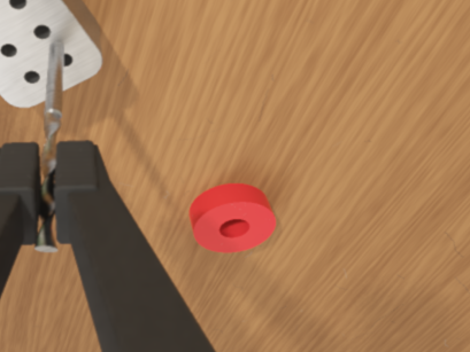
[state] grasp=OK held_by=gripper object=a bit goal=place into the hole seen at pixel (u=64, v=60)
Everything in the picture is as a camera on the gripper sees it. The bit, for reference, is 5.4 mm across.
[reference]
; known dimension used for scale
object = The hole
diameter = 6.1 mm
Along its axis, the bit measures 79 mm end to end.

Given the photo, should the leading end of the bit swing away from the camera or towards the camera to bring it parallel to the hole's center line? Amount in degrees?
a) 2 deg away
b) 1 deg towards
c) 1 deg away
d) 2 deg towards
a

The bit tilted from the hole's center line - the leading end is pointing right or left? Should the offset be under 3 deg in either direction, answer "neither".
neither

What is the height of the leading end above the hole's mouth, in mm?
0 mm

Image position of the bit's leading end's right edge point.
(62, 46)

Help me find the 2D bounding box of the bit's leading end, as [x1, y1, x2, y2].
[50, 41, 62, 51]

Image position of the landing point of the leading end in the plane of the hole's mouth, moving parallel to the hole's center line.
(56, 46)

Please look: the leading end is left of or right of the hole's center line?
Left

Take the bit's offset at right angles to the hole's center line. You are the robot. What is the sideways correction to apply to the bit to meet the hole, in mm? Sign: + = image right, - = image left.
+3 mm

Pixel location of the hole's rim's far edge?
(64, 66)

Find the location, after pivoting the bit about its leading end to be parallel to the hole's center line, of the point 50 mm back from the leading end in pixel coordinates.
(54, 150)

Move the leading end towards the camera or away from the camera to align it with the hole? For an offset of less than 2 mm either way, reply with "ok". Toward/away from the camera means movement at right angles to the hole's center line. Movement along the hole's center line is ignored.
Away

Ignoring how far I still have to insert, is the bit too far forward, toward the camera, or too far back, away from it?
It's too far forward.

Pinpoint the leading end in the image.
(56, 46)
